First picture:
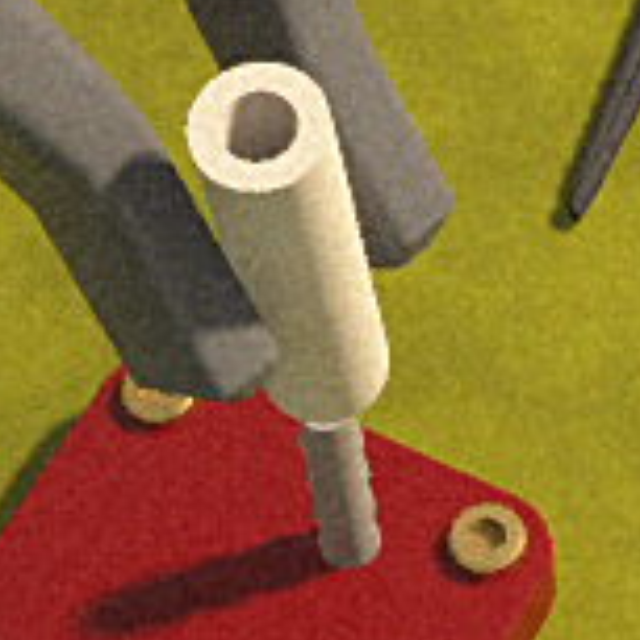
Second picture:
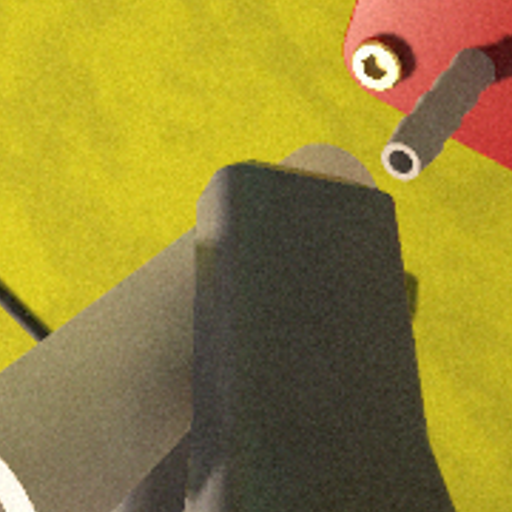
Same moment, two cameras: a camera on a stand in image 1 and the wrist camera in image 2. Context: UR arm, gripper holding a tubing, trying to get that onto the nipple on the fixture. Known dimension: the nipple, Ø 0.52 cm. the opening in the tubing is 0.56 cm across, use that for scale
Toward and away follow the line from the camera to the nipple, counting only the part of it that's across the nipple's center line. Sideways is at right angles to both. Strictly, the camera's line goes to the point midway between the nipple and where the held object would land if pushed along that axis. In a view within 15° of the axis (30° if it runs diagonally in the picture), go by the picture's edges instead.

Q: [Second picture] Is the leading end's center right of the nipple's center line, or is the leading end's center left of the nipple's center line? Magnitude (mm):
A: Left, 2.9 mm
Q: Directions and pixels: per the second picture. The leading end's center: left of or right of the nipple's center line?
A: Left
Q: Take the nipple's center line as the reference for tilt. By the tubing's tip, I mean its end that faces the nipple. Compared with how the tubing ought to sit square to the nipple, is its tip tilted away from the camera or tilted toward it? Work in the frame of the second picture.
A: Away from the camera
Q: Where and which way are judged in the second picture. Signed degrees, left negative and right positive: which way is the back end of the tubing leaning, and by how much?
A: -5°
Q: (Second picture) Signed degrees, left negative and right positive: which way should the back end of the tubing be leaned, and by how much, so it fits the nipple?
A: +5°
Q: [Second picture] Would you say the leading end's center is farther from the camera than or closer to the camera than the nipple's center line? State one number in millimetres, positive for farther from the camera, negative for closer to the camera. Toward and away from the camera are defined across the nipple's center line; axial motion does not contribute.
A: -1.4
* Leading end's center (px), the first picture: (325, 365)
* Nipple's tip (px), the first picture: (325, 409)
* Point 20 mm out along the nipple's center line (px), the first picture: (301, 275)
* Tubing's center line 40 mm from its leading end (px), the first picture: (260, 133)
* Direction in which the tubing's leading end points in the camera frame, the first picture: [0.06, 0.47, 0.88]
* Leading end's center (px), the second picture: (330, 196)
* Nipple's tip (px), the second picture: (400, 161)
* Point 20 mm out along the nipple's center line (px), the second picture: (304, 284)
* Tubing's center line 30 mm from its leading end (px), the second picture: (110, 392)
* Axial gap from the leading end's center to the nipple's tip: 11.7 mm
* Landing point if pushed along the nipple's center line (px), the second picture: (384, 133)
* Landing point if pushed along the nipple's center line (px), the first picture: (339, 442)
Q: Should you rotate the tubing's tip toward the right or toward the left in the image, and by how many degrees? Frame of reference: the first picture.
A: Toward the left, 2°
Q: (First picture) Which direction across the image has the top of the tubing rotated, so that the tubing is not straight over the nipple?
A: Left
